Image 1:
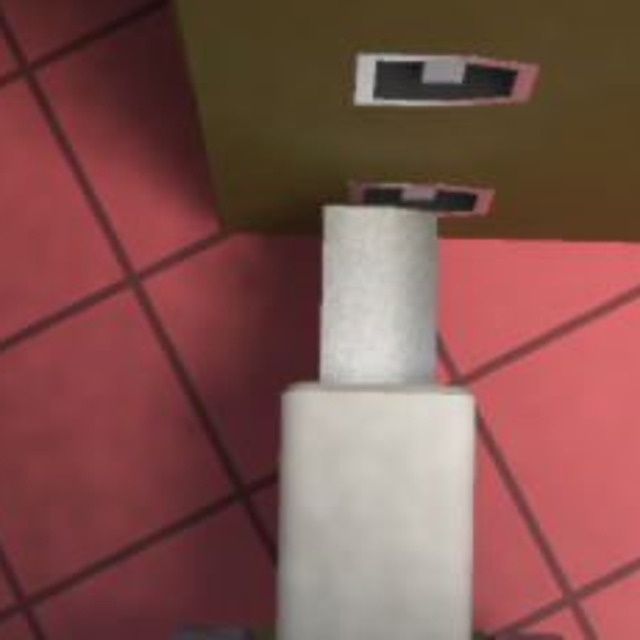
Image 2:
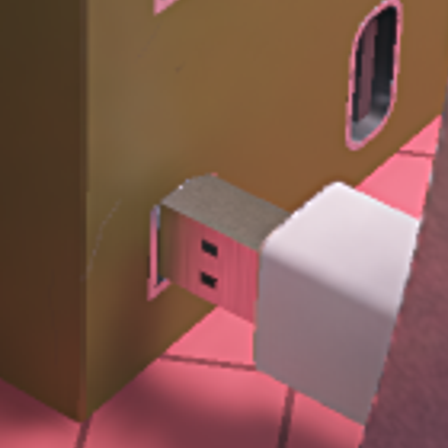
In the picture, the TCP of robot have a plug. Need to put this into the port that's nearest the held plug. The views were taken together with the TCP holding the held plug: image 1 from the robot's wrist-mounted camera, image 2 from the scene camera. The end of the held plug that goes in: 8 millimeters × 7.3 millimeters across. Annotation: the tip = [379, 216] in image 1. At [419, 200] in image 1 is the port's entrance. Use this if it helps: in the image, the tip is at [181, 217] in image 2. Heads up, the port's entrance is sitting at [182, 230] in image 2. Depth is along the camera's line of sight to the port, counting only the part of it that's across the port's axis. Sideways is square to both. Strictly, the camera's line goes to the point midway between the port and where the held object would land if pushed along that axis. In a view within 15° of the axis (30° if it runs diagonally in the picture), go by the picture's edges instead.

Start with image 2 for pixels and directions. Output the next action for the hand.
Shift the plug 1.0 mm toward the bottom of the picture and 4.9 mm to the far side. Then guide it straight in.
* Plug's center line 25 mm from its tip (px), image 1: [371, 598]
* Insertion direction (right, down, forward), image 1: [0.02, -0.99, 0.11]
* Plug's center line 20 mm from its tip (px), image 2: [371, 313]
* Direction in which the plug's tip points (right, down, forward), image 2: [-0.77, -0.32, 0.55]
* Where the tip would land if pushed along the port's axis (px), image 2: [164, 208]
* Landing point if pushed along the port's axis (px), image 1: [380, 186]
